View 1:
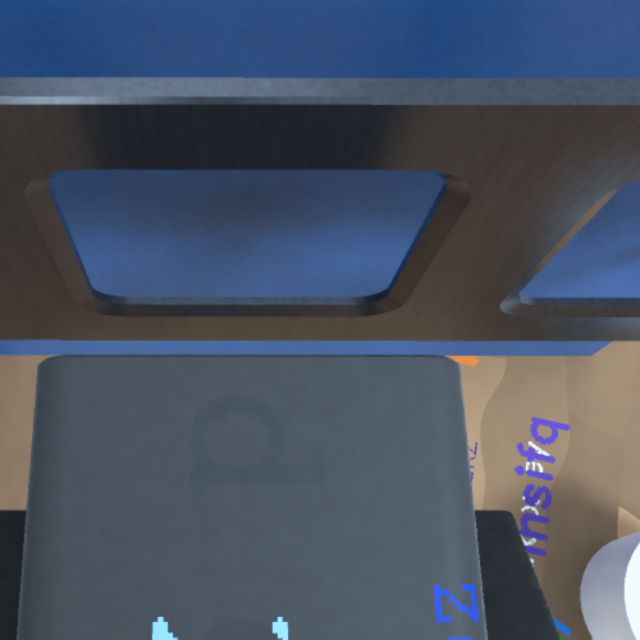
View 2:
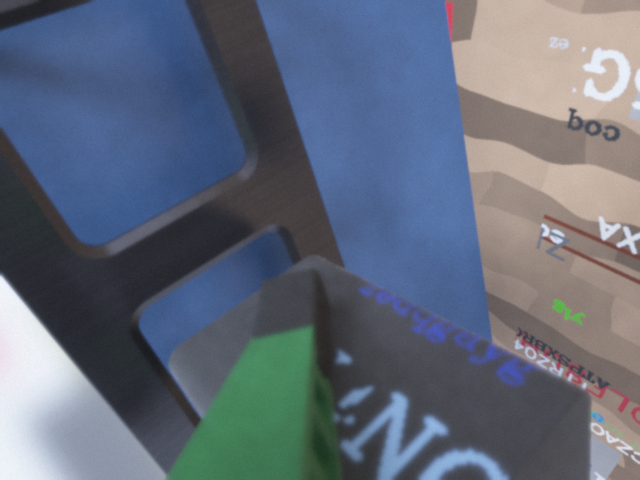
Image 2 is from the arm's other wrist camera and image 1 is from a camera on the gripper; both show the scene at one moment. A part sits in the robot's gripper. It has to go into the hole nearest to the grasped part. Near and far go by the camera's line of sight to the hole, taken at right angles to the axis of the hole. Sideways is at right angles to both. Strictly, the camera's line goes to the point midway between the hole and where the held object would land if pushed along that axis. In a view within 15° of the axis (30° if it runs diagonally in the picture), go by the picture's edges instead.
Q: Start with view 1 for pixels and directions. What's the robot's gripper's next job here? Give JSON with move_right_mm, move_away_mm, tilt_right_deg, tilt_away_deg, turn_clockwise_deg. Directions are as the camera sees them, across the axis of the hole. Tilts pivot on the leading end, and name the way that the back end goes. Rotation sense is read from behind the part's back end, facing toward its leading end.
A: {"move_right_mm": 0.1, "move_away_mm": 0.0, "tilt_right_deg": 0, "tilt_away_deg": 0, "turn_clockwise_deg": 0}
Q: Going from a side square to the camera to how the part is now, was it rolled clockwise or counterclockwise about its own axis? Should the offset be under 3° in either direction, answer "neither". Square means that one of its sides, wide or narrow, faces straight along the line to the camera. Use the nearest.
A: neither
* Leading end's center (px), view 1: (243, 400)
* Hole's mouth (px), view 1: (243, 258)
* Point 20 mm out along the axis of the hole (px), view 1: (245, 448)
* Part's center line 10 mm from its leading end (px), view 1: (244, 504)
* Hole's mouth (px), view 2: (243, 330)
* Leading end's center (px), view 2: (277, 362)
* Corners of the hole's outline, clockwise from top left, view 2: (132, 319), (279, 226), (324, 338), (209, 431)
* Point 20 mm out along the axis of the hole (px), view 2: (290, 373)
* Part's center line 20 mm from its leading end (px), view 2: (337, 416)
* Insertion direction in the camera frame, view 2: [-0.59, -0.27, 0.77]
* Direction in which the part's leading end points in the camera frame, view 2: [-0.59, -0.26, 0.77]
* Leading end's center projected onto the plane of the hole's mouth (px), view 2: (243, 331)
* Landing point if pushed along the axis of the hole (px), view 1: (242, 258)
